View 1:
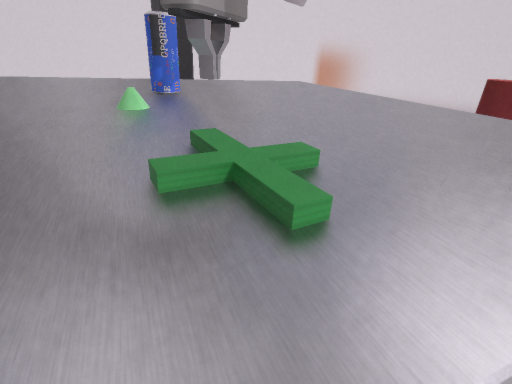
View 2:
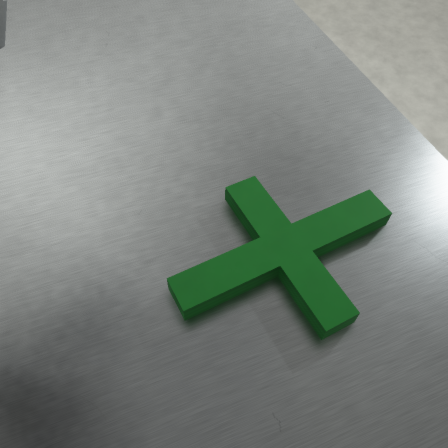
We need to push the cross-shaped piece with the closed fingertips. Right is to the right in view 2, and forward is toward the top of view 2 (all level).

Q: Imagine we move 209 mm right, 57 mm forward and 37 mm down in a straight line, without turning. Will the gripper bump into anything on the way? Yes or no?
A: Yes
